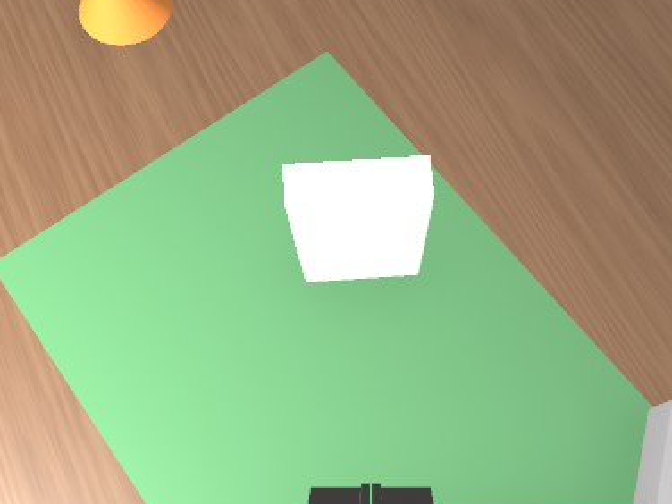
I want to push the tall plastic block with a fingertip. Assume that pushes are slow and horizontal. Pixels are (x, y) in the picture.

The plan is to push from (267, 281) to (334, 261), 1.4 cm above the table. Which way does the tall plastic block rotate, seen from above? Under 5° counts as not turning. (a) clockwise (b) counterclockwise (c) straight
c
